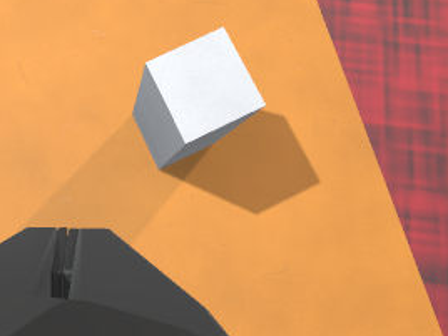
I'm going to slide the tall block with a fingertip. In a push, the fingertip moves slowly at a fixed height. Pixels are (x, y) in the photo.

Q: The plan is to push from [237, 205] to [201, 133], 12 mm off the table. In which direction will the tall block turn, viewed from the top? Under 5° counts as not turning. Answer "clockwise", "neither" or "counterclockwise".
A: counterclockwise
